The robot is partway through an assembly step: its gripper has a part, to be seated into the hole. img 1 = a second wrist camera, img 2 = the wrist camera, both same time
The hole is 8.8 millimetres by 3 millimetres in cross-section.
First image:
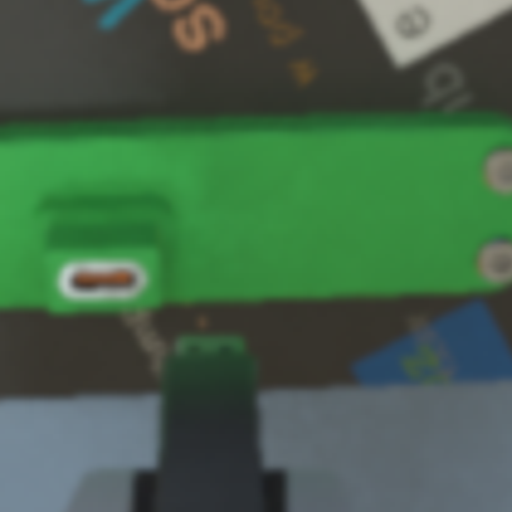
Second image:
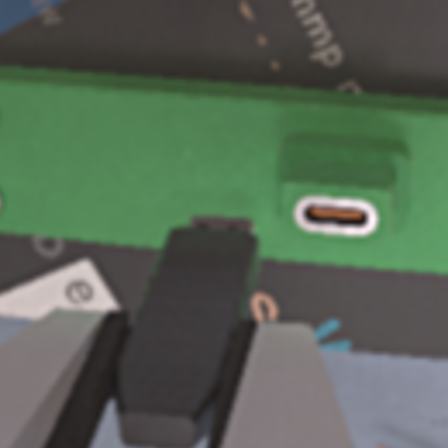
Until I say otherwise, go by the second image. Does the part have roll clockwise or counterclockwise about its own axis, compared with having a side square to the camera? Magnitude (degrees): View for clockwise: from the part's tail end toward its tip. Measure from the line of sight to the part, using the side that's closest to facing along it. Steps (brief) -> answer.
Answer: Across its tip, its midline runs from (188, 222) to (255, 226)
Square to the camera, that would run from (189, 214) to (254, 234)
So it's rolled about 15° counterclockwise
Answer: 15 deg counterclockwise
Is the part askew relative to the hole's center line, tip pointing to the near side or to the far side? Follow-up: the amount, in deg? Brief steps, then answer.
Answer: Tip at (222, 224)
30 mm back along its center line: (181, 354)
If it were straight, that would be at (166, 354)
The difference has a component of 4.1 px to the near side
At about 8.05 px/mm, that's 4.1 / 8.05 = 0.5 mm
Its tail end leans asin(0.5 / 30) = 1° that way, so its tip points to the far side
Answer: 1 deg to the far side
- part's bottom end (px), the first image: (209, 344)
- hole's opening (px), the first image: (102, 280)
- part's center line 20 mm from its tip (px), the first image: (209, 435)
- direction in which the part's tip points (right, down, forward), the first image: [-0.02, -0.46, 0.89]
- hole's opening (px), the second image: (335, 216)
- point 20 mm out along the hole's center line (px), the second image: (316, 291)
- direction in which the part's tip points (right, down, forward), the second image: [0.08, -0.36, 0.93]
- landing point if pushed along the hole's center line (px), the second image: (239, 184)
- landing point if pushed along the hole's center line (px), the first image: (205, 299)
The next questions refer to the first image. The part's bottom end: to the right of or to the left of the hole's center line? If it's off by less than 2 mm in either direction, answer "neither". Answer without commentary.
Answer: right
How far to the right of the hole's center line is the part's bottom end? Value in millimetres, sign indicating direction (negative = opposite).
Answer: 12.7
